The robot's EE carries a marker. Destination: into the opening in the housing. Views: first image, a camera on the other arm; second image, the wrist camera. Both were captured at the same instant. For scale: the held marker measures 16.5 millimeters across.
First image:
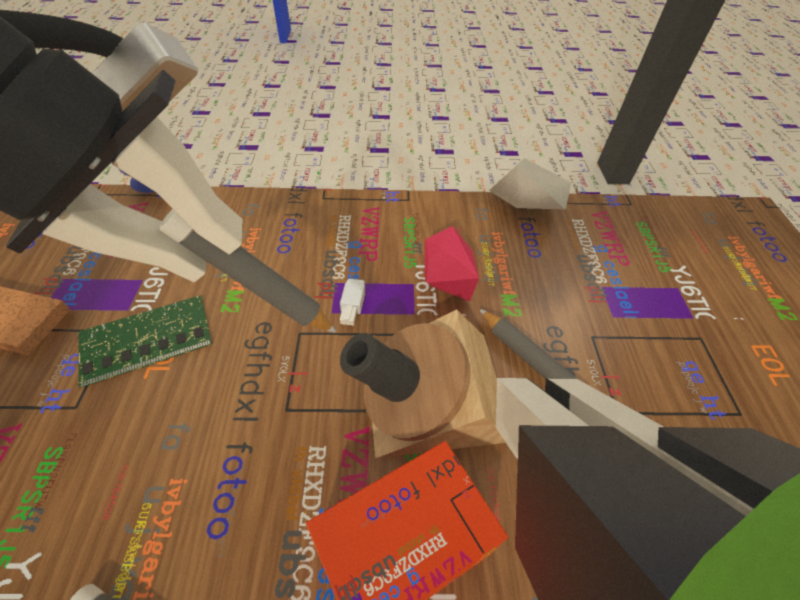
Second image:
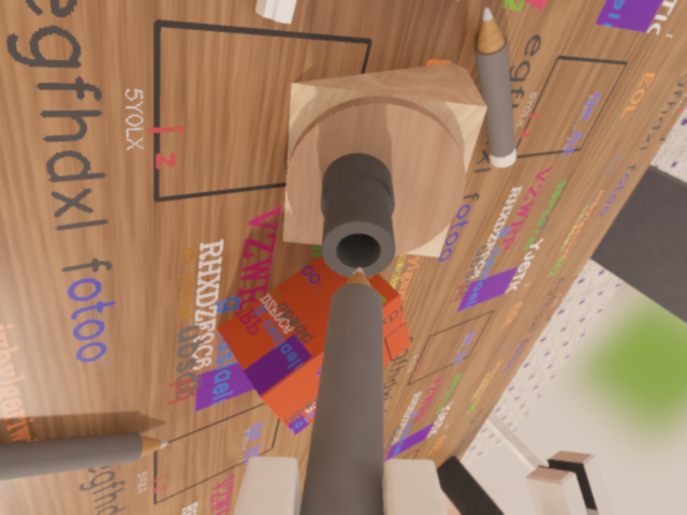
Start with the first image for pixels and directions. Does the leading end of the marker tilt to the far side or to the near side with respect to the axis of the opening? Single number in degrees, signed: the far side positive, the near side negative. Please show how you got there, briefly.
If it were straight, the marker would be seen about 51° from end-on
It's seen about 60° from end-on
Its tail end leans 60 - 51 = 9° to the far side, so its leading end points to the near side
Answer: -9

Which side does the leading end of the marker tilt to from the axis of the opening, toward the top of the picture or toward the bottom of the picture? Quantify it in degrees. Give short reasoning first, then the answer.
Leading end at [334, 331]
50 mm back along its center line: [271, 287]
If it were straight, that would be at [274, 293]
The difference has a component of 4.0 px toward the top of the picture
At about 1.82 px/mm, that's 4.0 / 1.82 = 2.2 mm
Its tail end leans asin(2.2 / 50) = 3° that way, so its leading end points toward the bottom of the picture
Answer: Down, 3 degrees

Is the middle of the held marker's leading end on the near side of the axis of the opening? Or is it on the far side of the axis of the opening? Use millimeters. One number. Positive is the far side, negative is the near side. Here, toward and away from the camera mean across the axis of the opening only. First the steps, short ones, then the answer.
The first image: leading end at [334, 331], opening at [357, 353]
The second image: leading end at [359, 269], opening at [358, 251]
Let g be the gap along the axis, d the offset away from the first image's camera, and s the offset downward in the first image
s ≈ -4.4 mm
In the first image it looks 18.9 mm out along the axis: 0.73 g + 0.68 d + 0.01 s = 18.9
In the second image it looks 6.5 mm out along the axis: 0.62 g - 0.65 d + 0.43 s = 6.5
Solving: g = 20.1 mm, d = 6.3 mm
Answer: 6.3
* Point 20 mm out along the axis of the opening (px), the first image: [336, 341]
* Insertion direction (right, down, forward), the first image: [0.56, 0.46, 0.69]
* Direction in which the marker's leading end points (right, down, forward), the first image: [0.63, 0.54, 0.57]
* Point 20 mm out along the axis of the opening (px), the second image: [359, 285]
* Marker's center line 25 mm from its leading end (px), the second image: [356, 312]
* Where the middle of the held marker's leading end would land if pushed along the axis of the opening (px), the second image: [358, 235]
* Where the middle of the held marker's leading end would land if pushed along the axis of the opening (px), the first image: [355, 344]

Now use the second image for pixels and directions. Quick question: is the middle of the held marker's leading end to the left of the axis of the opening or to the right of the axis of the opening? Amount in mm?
Right, 0.2 mm

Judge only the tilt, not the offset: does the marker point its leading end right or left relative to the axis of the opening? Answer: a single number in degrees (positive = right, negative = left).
3

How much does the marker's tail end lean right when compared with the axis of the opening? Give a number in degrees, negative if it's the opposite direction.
-3
